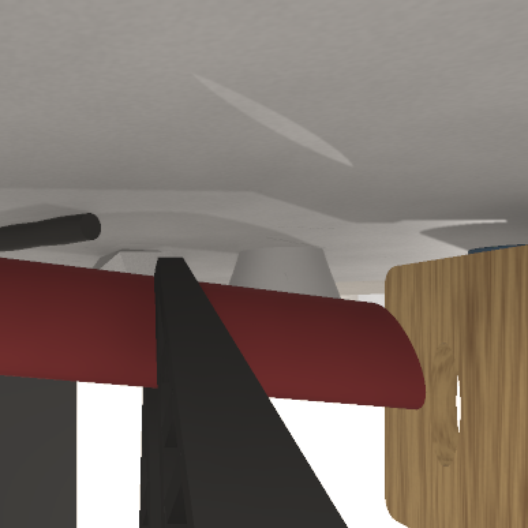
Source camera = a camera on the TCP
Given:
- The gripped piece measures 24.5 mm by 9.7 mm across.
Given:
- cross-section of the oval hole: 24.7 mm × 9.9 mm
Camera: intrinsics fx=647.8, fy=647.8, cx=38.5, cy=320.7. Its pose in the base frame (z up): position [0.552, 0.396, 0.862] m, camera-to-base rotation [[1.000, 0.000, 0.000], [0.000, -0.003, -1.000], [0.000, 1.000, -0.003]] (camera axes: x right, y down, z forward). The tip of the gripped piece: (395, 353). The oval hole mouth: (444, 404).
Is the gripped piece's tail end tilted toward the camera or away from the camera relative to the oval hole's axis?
toward
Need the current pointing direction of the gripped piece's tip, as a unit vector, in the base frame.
[0.97, -0.21, 0.10]
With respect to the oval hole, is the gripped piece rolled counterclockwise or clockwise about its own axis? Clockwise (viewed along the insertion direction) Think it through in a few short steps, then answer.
Across its tip, its midline runs from (371, 309) to (421, 403)
Matched to the oval hole, that would run from (400, 294) to (389, 412)
So it's rolled about 41° counterclockwise
So: counterclockwise
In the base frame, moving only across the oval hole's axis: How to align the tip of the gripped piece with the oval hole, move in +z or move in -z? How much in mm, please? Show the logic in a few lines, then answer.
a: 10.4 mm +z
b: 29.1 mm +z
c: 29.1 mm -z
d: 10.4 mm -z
Move down in the image ≈ 9.8 mm, along [0.00, 0.09, 1.00]
Move away from the camera ≈ 7.1 mm, along [0.00, -1.00, 0.09]
z: 9.8 × 1.0 + 7.1 × 0.09 = 10.4 mm
So: a
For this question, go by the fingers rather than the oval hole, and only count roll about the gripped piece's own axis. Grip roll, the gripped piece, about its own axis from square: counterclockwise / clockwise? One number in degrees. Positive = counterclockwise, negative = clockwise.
0
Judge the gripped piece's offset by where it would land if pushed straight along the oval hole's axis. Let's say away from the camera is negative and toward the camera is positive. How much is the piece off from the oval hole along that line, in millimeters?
+7.1 mm
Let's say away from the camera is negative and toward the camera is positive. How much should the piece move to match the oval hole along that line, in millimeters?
-7.1 mm
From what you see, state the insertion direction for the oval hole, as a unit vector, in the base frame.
[1.00, 0.00, 0.00]
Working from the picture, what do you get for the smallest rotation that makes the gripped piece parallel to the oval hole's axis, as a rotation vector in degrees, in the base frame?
[0, 6, 12]
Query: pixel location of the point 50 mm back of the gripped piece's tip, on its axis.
(146, 327)
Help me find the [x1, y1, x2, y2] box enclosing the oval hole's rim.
[429, 343, 460, 466]
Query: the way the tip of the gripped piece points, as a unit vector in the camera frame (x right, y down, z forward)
[0.97, 0.10, 0.21]
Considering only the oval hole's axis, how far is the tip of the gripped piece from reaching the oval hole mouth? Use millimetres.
13.1 mm
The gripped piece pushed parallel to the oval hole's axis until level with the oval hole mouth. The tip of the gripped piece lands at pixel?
(464, 353)
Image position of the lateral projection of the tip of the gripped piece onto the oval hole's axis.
(378, 404)
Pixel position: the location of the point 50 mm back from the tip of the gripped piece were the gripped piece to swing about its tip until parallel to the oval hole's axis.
(130, 353)
